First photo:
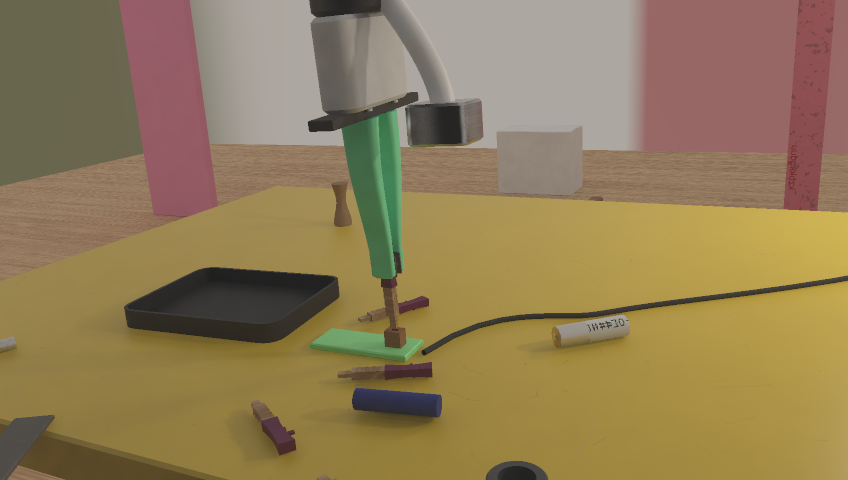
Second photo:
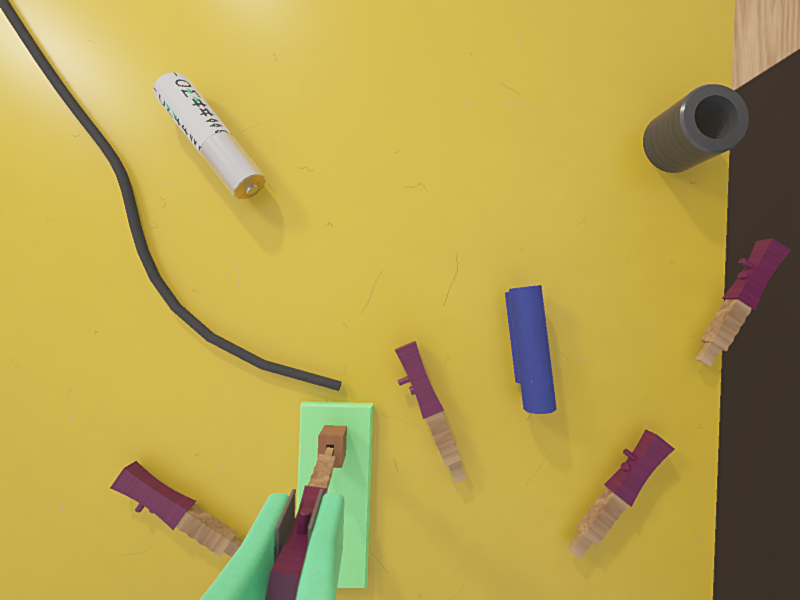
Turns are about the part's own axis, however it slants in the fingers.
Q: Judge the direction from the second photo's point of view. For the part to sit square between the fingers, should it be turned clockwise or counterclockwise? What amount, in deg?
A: Counterclockwise, 9°
